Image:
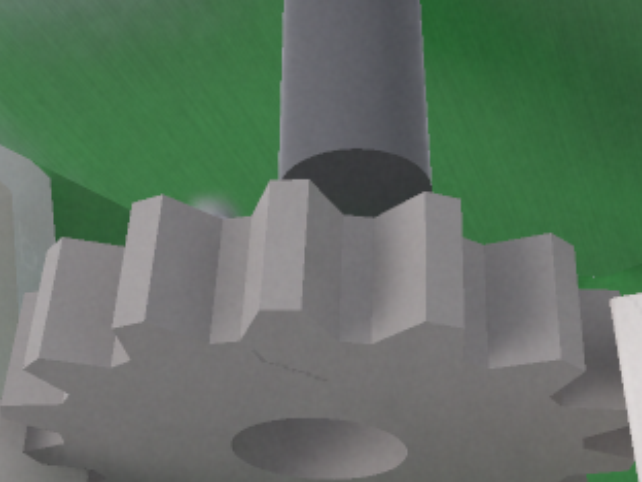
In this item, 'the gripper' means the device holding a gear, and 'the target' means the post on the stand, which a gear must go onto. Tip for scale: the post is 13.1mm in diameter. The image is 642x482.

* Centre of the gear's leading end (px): [324, 340]
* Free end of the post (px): [355, 193]
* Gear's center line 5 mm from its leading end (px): [321, 399]
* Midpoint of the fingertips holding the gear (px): [327, 403]
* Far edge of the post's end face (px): [354, 232]
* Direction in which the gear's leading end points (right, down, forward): [0.04, -0.83, 0.56]
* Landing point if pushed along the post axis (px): [324, 206]
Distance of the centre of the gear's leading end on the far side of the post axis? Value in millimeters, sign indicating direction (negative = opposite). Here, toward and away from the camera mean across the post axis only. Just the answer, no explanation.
2.1
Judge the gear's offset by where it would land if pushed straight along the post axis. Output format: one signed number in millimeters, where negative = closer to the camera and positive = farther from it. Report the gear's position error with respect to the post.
2.1
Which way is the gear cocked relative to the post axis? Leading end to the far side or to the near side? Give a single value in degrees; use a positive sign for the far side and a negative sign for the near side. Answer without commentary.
-1
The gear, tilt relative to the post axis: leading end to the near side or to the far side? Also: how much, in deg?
Near side, 1°
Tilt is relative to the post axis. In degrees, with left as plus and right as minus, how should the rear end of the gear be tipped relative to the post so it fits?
-2°
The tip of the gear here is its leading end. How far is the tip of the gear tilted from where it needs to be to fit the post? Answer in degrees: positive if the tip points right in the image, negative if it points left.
+2°
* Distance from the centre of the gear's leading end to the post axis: 3.3 mm
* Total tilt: 3°
